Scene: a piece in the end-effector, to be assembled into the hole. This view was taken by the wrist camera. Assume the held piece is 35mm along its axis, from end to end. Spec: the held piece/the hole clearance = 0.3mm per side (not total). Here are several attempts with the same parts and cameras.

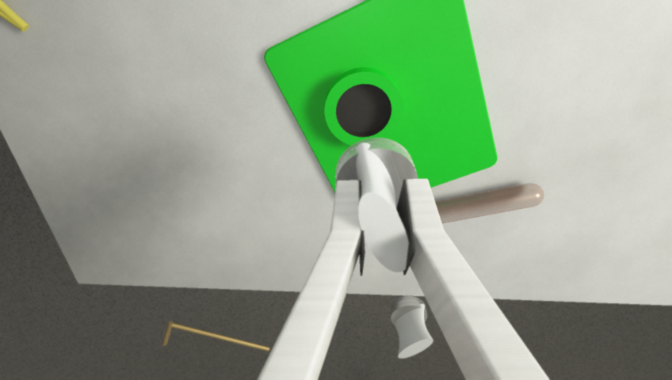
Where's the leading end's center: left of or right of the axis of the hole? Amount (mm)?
0.0 mm
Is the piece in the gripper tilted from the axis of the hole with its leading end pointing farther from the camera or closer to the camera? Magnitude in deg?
0°
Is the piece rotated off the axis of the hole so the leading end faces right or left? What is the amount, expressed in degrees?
0°

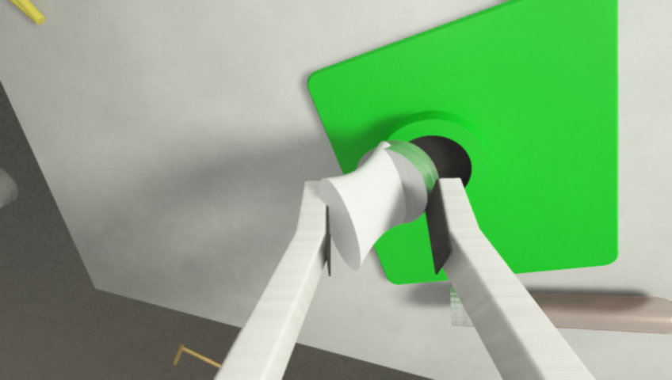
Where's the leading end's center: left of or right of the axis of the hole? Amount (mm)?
Left, 9.0 mm
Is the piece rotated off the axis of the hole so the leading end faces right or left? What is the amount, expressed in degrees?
Right, 27°

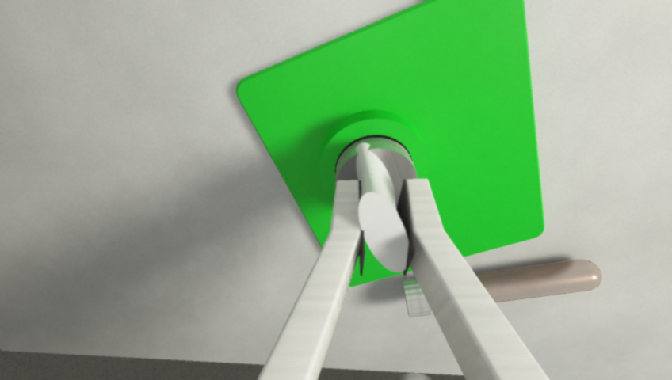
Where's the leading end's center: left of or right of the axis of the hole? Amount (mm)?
0.0 mm
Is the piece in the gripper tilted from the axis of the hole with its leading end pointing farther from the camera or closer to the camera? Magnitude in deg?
0°
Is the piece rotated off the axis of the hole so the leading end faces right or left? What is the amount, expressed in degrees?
0°

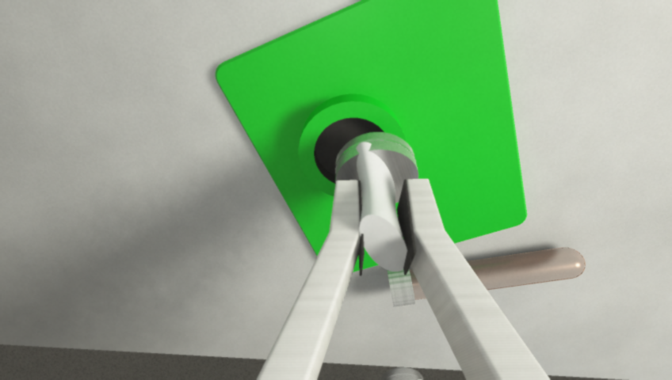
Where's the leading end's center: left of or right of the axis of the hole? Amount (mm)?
Right, 7.4 mm
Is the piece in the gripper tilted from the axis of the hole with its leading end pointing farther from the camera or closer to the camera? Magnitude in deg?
Closer, 15°

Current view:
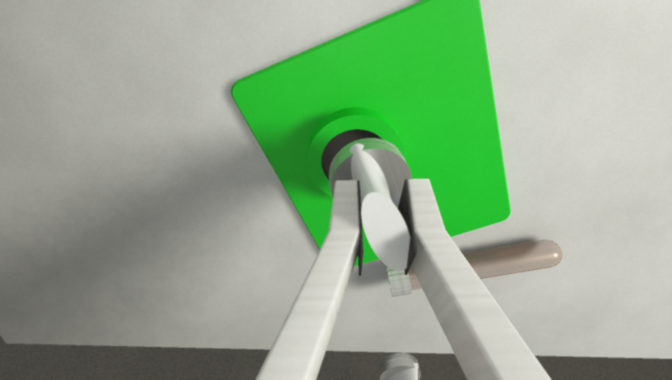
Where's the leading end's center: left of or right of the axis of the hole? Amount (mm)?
Right, 3.3 mm
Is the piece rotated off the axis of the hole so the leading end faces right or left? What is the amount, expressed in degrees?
Left, 3°

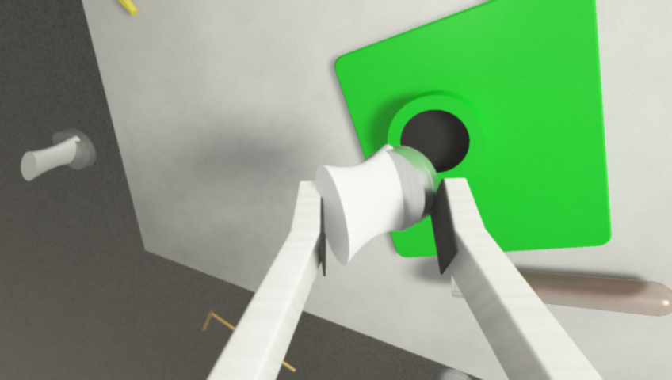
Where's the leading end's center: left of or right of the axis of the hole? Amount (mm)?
Left, 4.1 mm
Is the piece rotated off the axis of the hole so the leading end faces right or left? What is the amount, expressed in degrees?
Right, 26°

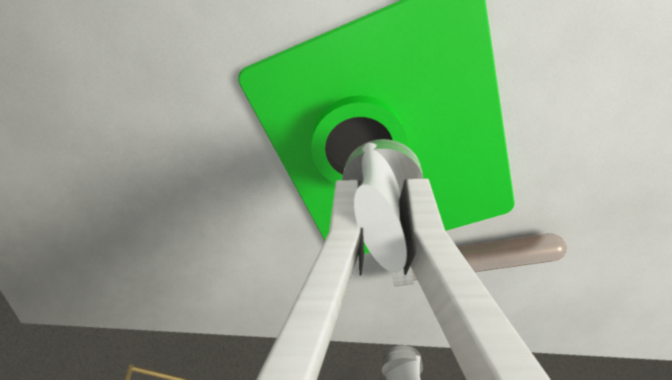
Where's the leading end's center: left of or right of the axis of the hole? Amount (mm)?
Right, 7.2 mm
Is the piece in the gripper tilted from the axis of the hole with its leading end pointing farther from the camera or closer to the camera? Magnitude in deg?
Farther, 5°
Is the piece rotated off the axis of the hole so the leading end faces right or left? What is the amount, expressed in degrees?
Right, 6°

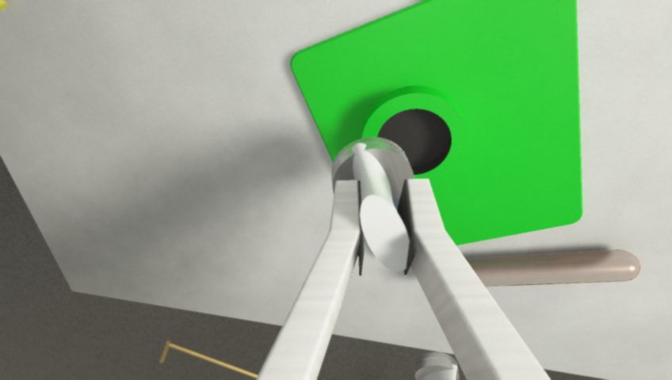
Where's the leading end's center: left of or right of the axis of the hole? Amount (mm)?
Left, 16.2 mm
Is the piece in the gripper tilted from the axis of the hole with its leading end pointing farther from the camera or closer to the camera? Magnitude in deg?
Closer, 1°
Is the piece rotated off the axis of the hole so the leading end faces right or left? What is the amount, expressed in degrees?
Left, 10°
